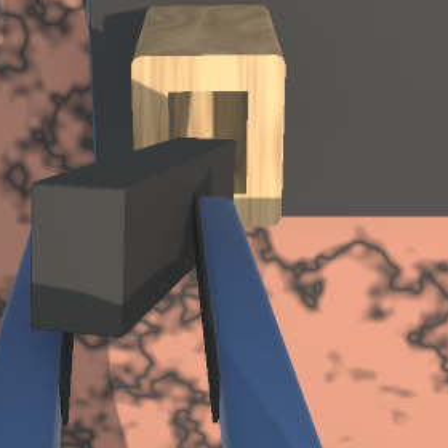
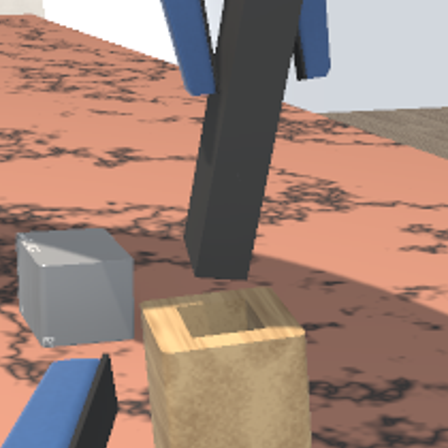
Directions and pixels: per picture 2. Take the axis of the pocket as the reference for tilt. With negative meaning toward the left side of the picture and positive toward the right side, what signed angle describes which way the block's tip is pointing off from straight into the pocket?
-13°
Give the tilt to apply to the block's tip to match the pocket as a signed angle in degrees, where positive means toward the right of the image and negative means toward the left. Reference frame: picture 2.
+13°
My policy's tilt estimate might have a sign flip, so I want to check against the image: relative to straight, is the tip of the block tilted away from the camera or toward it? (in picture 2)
The tip is tilted away from the camera.
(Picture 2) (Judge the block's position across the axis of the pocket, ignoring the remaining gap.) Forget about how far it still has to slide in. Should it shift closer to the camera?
Yes
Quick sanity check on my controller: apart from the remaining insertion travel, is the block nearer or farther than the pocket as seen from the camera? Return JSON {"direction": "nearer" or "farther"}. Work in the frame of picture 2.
{"direction": "farther"}
